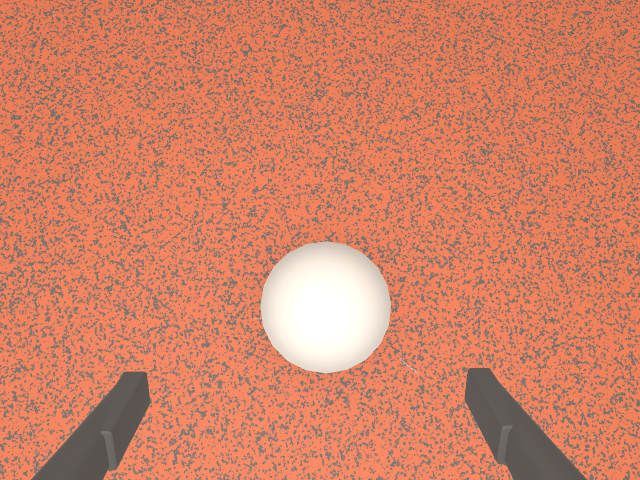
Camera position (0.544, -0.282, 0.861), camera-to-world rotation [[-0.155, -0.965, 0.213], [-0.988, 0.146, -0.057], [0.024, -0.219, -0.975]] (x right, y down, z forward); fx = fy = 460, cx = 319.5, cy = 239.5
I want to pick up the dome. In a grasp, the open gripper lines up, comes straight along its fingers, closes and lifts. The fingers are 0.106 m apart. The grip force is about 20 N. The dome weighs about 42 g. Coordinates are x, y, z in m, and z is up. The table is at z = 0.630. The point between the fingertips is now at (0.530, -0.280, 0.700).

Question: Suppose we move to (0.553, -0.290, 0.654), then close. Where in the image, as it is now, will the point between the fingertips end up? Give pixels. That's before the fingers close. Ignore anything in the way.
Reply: (323, 318)

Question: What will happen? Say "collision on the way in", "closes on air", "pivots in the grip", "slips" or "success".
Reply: slips
